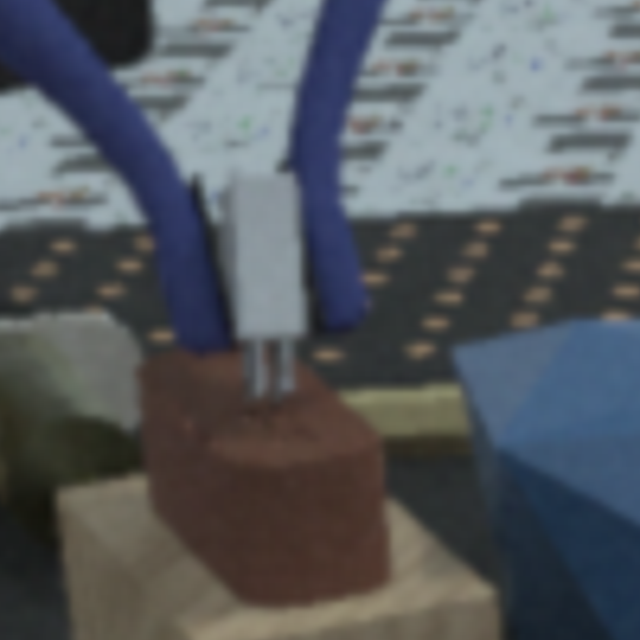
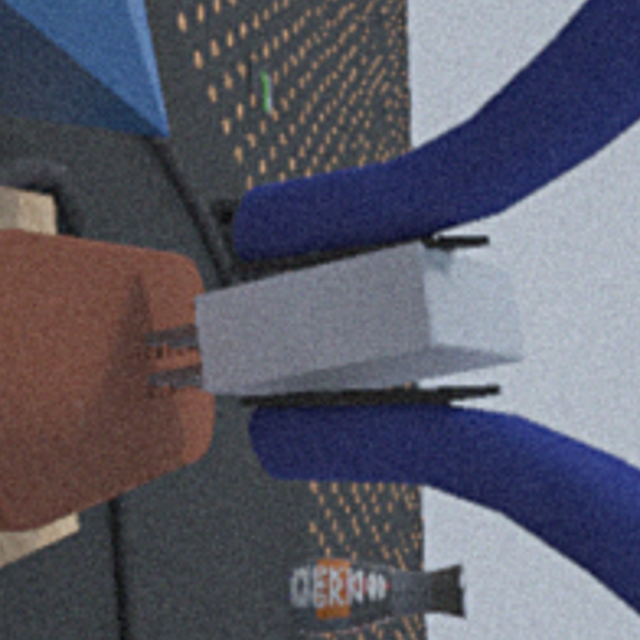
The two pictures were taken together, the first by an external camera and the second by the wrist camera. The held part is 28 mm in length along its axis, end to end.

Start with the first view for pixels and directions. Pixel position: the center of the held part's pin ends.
(269, 395)
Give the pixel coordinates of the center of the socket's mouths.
(277, 424)
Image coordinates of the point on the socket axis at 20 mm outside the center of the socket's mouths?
(262, 276)
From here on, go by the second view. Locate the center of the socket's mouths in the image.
(172, 366)
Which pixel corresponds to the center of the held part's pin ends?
(196, 365)
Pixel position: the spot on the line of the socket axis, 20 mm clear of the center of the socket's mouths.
(384, 351)
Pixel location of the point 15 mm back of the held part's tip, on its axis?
(339, 334)
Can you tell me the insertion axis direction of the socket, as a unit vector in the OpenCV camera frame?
[-0.98, 0.07, 0.18]
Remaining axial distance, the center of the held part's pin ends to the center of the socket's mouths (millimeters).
3.2 mm
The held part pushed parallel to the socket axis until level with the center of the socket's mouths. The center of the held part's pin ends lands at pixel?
(162, 367)
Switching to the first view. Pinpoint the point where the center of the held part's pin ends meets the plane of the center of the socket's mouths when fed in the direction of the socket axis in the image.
(271, 418)
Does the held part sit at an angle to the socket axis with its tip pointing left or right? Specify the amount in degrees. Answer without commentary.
2.2 degrees left
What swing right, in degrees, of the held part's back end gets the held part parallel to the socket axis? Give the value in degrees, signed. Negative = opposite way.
-2.2
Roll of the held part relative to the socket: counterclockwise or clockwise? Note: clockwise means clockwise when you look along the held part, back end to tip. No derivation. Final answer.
clockwise
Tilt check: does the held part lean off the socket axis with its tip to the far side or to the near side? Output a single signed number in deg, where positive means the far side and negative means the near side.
-20.6
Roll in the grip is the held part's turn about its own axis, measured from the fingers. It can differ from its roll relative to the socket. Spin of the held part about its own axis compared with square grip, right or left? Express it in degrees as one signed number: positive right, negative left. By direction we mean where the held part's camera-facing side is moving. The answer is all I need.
-6.8
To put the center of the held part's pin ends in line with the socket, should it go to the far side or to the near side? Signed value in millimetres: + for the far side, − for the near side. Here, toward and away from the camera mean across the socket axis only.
-3.1
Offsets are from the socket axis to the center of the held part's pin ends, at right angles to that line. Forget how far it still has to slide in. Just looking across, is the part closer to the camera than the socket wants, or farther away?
farther away
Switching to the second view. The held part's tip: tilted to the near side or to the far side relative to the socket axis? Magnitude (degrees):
19.6 degrees to the far side
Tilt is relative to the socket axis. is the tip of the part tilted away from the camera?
yes
